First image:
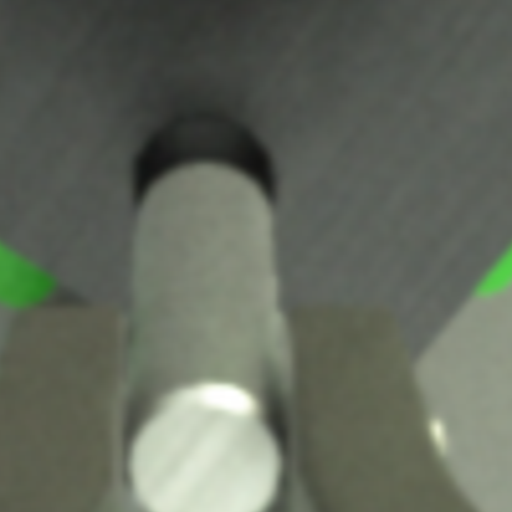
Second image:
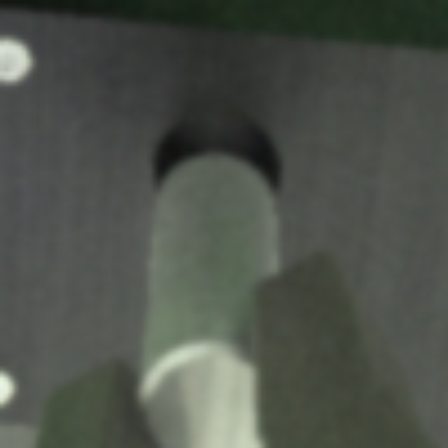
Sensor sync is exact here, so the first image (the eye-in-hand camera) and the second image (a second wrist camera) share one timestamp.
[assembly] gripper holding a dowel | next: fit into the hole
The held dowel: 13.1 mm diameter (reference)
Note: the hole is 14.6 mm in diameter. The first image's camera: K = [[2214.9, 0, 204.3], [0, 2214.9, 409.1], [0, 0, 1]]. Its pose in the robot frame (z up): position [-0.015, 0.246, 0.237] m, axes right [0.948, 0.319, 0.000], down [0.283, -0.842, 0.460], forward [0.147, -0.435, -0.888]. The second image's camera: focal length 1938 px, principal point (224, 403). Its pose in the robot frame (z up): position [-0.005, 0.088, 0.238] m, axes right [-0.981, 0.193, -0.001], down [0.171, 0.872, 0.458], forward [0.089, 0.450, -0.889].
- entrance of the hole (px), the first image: (203, 188)
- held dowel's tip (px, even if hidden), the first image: (204, 223)
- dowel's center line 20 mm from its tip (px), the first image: (204, 309)
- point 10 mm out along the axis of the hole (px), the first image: (203, 226)
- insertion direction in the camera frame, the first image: [0.00, -0.46, 0.89]
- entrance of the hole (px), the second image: (215, 175)
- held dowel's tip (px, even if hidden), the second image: (215, 208)
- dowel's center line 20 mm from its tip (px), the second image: (213, 280)
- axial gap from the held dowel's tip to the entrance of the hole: 10 mm
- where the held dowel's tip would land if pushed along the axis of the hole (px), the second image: (215, 177)
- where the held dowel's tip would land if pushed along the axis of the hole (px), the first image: (204, 186)

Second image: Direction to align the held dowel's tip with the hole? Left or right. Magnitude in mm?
0 mm

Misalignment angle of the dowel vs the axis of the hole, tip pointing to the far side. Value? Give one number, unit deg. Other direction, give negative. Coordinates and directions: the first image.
-0.1

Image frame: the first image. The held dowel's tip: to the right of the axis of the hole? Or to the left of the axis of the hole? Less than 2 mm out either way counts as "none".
none

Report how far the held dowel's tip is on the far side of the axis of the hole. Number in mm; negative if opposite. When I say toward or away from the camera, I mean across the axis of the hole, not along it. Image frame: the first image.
0
